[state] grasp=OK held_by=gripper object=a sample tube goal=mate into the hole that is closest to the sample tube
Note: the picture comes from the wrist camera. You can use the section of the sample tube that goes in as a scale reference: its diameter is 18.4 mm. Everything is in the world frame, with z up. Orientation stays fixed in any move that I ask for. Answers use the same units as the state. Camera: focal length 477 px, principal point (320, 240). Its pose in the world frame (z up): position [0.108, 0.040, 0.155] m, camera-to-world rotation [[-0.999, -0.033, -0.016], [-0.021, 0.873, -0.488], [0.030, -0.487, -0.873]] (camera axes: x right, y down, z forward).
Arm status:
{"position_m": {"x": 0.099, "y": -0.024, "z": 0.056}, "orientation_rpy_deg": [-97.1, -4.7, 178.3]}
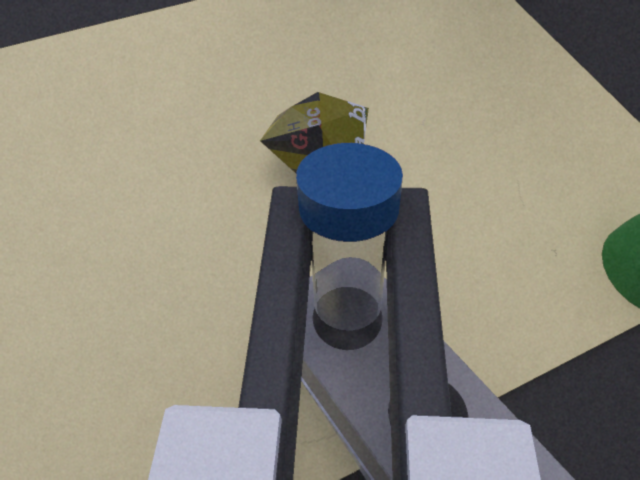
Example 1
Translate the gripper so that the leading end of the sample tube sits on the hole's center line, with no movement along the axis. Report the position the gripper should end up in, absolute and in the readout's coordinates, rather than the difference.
{"x": 0.099, "y": -0.023, "z": 0.056}

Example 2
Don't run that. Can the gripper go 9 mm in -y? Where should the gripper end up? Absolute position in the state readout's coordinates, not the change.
{"x": 0.099, "y": -0.033, "z": 0.056}
